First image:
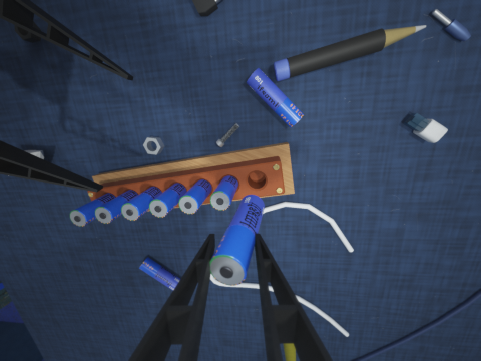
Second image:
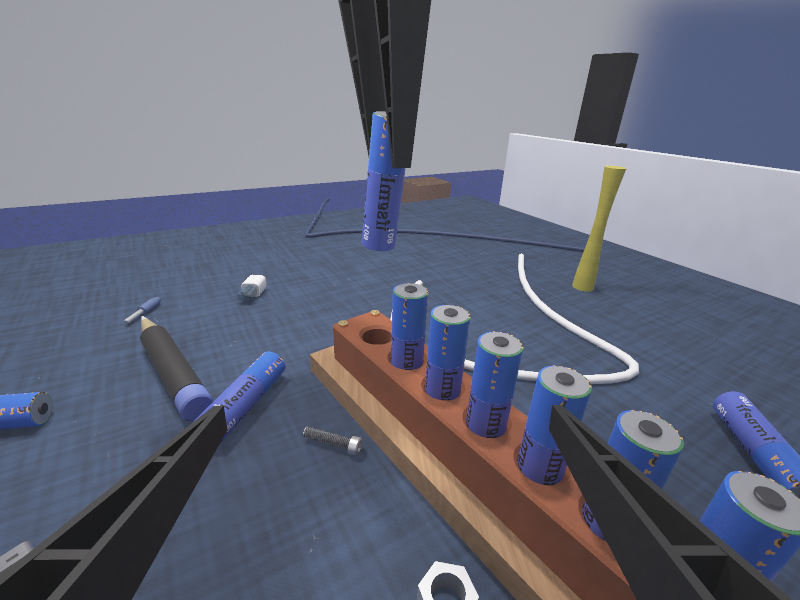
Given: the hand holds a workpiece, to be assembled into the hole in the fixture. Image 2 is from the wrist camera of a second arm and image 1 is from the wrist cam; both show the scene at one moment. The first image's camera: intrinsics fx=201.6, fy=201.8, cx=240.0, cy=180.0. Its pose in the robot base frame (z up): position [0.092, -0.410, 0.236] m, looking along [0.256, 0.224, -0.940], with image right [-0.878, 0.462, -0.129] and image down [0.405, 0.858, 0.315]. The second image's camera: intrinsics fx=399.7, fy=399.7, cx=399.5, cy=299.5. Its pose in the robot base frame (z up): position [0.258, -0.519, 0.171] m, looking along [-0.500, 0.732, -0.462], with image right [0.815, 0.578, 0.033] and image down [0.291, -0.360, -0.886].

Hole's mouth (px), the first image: (256, 180)
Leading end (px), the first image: (252, 205)
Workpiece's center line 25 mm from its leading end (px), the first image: (245, 223)
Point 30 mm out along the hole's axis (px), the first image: (254, 191)
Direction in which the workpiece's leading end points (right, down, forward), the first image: [0.24, -0.36, 0.90]
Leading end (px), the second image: (378, 244)
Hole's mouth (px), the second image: (377, 334)
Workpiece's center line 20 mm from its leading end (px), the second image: (382, 209)
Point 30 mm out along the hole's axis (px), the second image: (377, 290)
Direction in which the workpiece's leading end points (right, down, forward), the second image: [-0.13, 0.84, 0.52]
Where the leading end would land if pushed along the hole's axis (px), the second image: (377, 334)
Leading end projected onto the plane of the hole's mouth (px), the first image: (256, 181)
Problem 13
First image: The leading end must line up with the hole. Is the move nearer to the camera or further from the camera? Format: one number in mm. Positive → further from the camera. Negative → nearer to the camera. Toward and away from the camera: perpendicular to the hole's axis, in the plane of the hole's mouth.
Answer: -0.1
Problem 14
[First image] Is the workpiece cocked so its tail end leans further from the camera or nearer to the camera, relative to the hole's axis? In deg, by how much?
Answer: 4° further
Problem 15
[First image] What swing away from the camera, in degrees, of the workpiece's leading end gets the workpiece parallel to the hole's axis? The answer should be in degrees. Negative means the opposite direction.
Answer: 4
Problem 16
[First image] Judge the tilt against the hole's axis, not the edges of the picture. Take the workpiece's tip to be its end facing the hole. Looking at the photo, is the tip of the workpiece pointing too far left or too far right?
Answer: It's pointing too far right.
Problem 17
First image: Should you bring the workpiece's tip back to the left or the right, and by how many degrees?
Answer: The left, 6°
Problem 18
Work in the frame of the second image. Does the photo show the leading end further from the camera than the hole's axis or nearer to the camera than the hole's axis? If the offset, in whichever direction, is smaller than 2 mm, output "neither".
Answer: neither
